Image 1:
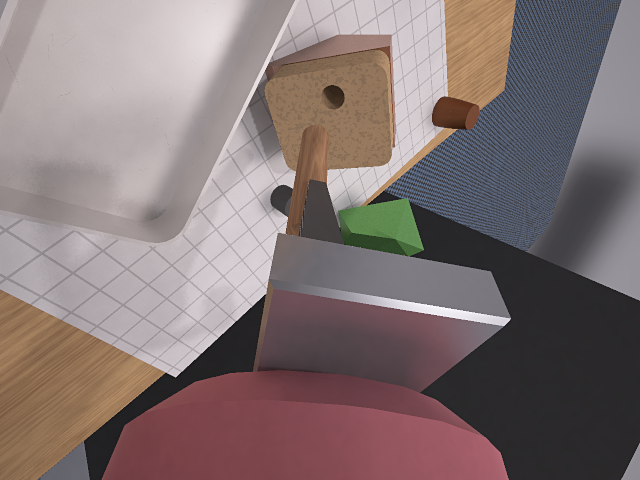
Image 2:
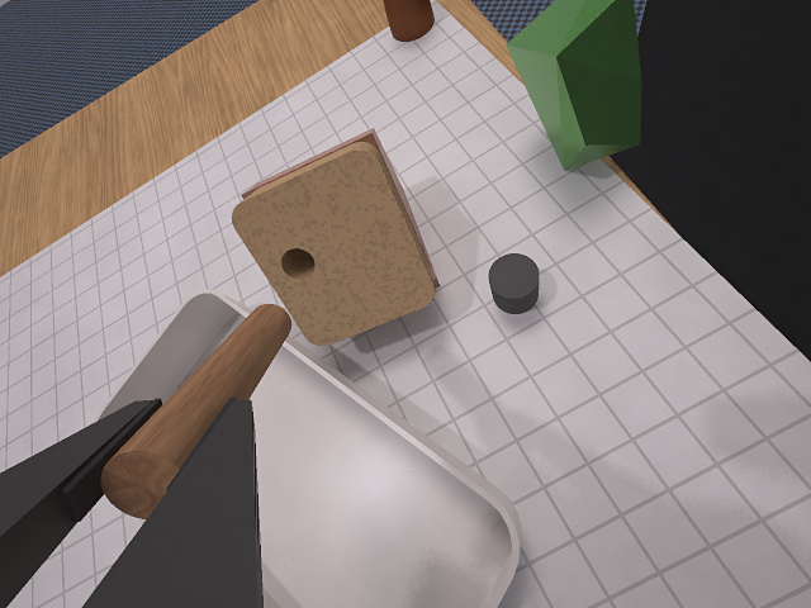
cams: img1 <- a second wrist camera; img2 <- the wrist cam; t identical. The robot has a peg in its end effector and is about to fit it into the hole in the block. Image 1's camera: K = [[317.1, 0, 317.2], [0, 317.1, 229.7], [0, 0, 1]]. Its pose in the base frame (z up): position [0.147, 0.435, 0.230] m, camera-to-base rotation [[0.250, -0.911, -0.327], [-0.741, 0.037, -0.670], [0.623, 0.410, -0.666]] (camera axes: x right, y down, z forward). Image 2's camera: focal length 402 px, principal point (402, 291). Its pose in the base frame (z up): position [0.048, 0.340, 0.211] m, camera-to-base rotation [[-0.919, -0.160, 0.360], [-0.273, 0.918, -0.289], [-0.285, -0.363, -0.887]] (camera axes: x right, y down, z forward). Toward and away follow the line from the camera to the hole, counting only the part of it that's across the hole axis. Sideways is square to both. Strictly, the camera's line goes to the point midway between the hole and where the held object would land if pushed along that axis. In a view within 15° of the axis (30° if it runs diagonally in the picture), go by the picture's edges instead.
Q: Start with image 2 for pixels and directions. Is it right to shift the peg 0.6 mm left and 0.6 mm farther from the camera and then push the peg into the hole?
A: Not yet. Tilt the peg's tail end 5° right and 7° farther from the camera, pivoting on its tip. Then make that move, and guide it straight in.
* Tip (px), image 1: (315, 137)
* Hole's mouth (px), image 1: (332, 97)
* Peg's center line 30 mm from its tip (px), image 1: (312, 169)
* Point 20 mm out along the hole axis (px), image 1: (327, 110)
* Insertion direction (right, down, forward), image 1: [0.20, -0.67, 0.71]
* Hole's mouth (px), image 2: (298, 264)
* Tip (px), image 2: (270, 323)
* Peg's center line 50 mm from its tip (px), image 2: (205, 407)
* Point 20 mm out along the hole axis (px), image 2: (289, 282)
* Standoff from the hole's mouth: 53.3 mm
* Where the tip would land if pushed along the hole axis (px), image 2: (299, 263)
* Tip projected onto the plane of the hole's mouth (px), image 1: (332, 98)
